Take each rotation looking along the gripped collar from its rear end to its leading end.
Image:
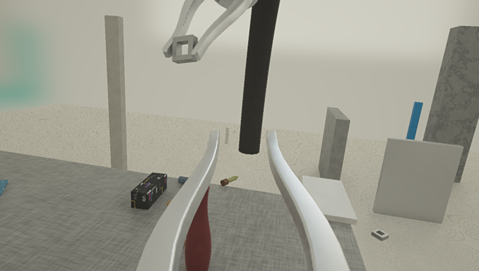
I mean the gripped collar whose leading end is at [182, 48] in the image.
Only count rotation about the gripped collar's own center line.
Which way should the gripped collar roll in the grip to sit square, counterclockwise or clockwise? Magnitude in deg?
Counterclockwise, 9°
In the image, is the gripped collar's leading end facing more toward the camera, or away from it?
Toward
